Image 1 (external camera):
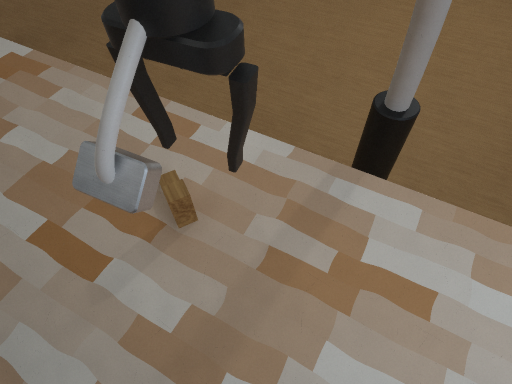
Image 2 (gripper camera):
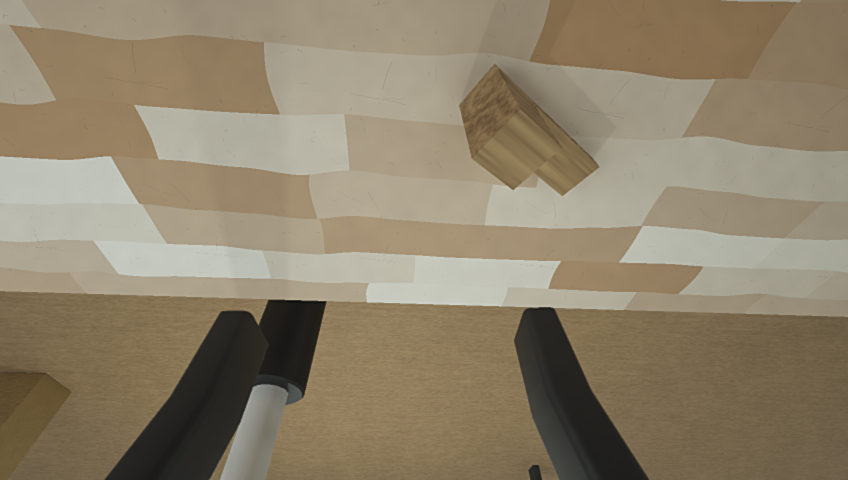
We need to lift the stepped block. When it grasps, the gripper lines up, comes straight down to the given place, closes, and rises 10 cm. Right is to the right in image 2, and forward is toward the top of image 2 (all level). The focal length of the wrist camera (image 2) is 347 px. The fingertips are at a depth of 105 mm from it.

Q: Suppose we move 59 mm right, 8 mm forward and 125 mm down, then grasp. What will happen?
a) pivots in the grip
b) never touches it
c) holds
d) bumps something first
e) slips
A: c

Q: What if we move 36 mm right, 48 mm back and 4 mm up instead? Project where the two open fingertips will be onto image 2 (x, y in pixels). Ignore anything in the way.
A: (389, 407) and (589, 404)

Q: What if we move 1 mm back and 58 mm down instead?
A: (306, 213) and (488, 212)
